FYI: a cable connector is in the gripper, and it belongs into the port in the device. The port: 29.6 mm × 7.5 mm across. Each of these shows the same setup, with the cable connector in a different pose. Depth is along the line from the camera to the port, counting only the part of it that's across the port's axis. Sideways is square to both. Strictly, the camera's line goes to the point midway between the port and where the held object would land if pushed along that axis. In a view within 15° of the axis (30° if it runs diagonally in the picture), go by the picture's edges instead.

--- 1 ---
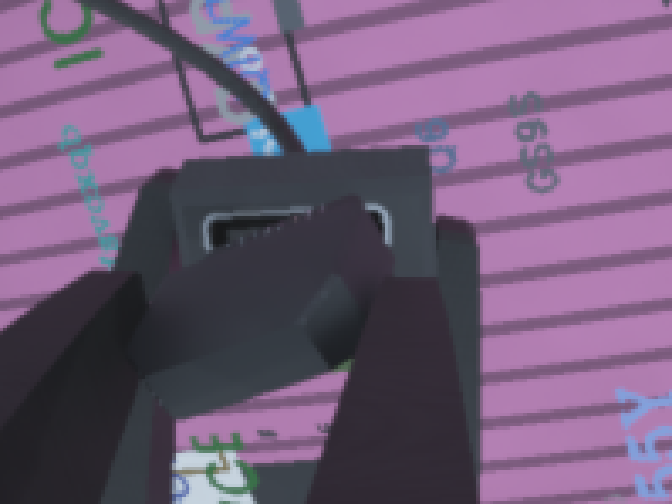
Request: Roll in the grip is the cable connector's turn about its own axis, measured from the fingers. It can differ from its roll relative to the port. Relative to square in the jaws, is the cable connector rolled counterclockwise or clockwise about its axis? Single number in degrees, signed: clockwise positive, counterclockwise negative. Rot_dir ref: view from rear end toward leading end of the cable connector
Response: -23.3
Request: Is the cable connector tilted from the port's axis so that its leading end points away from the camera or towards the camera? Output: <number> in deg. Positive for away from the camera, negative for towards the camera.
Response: -7.0
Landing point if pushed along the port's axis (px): (292, 215)
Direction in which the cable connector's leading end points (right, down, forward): [-0.01, -0.50, 0.87]

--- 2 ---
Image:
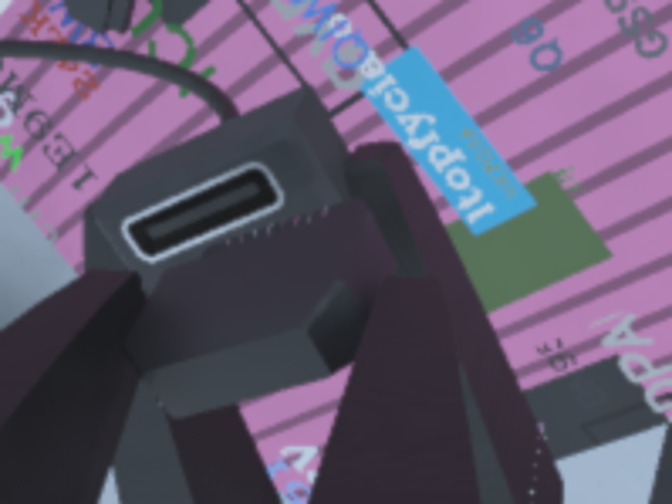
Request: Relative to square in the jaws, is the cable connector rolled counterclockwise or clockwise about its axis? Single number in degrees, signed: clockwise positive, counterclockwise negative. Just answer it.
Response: -20.1
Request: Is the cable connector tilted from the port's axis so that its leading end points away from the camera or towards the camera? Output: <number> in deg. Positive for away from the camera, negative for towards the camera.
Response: 0.0
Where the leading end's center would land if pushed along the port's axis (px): (301, 206)
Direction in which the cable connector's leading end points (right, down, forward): [-0.01, -0.50, 0.87]

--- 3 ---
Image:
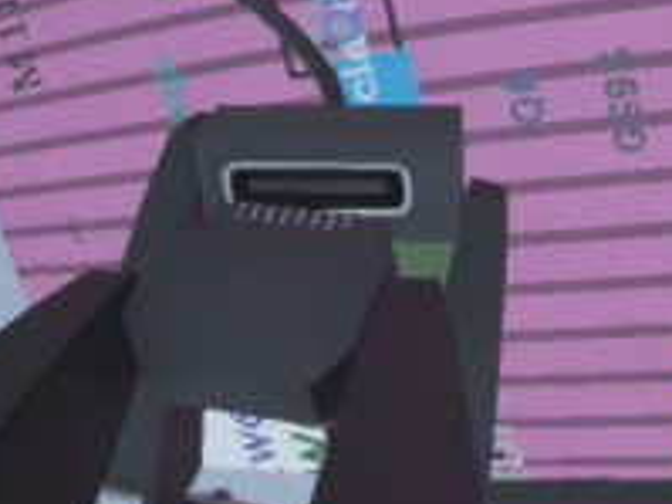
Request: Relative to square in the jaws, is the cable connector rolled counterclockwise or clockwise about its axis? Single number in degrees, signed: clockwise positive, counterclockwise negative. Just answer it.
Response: -1.0
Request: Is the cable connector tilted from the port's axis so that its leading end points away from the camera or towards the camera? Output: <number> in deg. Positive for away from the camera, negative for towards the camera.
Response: -16.5
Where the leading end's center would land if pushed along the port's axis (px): (316, 188)
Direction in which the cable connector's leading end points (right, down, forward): [0.13, -0.67, 0.73]

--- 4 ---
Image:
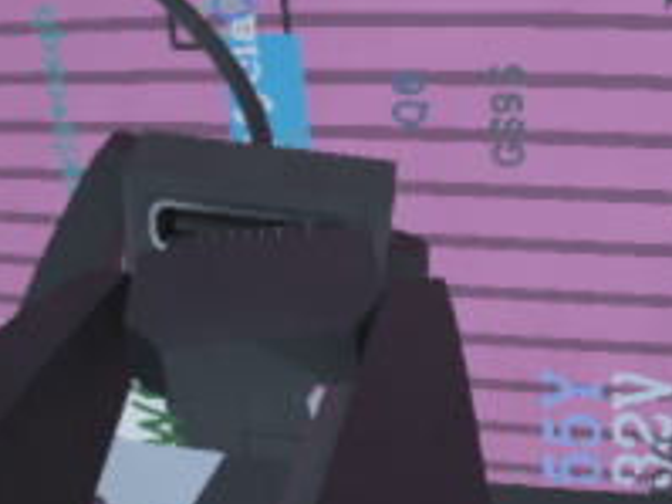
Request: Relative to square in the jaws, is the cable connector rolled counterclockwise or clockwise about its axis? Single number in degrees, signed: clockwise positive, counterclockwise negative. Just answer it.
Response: 0.3
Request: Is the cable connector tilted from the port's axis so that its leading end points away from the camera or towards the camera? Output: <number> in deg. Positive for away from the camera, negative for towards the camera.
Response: 7.9
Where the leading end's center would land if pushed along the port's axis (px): (259, 238)
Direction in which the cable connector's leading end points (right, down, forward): [-0.28, -0.42, 0.86]
